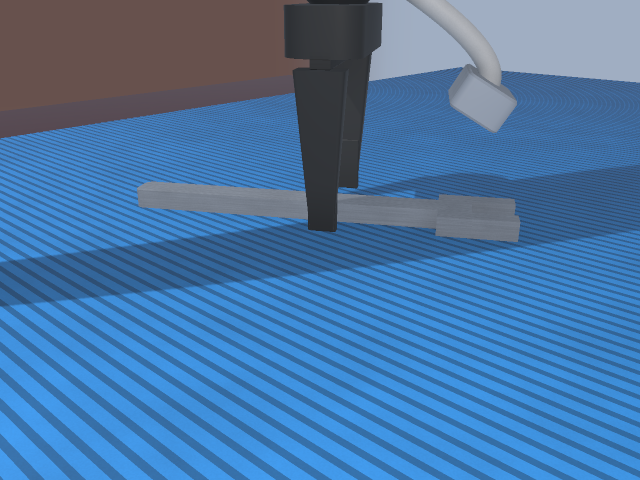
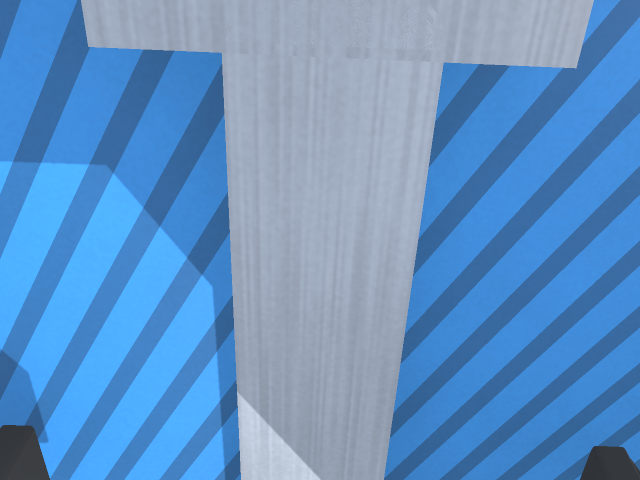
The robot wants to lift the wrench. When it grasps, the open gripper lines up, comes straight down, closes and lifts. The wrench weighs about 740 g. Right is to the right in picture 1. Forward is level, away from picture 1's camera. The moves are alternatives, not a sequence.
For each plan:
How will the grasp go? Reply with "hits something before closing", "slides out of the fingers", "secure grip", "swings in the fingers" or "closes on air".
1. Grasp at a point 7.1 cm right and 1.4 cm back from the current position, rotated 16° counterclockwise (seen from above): swings in the fingers
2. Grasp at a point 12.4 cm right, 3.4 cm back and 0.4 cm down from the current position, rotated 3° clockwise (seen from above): swings in the fingers
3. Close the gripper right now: secure grip
